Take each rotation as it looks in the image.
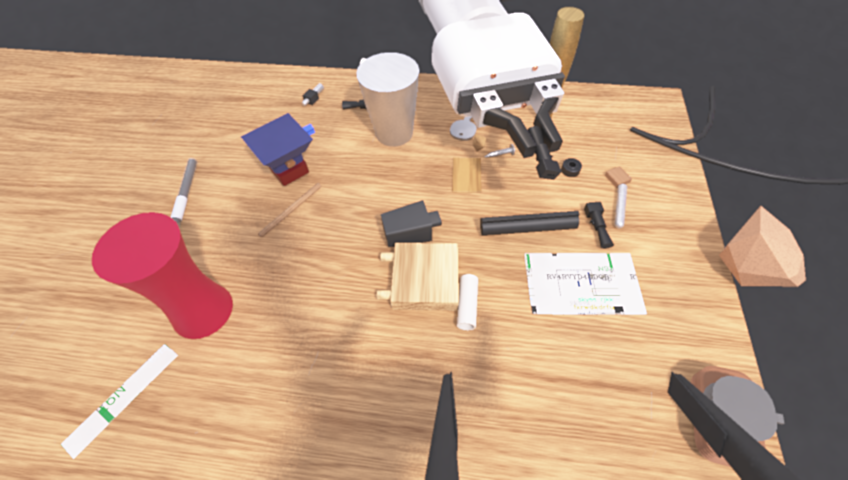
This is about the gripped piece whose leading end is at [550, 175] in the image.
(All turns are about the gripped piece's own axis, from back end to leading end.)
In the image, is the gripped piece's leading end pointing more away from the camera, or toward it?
toward
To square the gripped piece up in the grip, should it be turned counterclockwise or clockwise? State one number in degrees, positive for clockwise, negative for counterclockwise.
-19
